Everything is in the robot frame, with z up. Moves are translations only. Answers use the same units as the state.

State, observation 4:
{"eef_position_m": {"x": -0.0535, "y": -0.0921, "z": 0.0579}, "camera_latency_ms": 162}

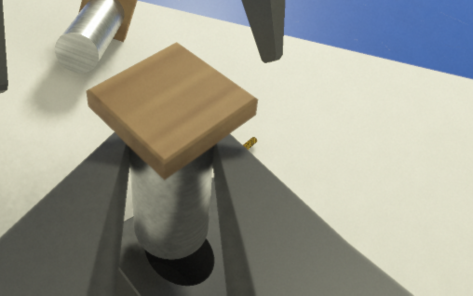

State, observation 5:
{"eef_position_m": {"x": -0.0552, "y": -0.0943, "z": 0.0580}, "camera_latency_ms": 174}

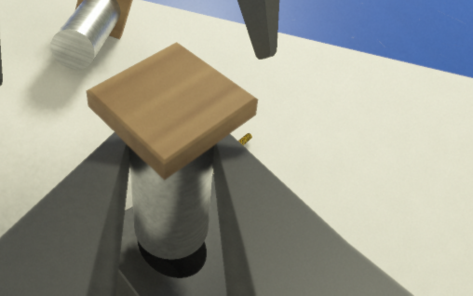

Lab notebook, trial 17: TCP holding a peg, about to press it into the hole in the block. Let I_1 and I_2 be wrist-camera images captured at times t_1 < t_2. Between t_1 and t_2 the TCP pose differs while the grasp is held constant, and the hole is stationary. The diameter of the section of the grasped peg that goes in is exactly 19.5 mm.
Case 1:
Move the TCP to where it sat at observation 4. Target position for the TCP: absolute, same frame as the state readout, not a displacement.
{"x": -0.0535, "y": -0.0921, "z": 0.0579}
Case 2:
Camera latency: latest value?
174 ms
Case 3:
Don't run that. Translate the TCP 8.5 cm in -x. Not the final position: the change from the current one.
{"x": -0.0850, "y": 0.0000, "z": 0.0000}
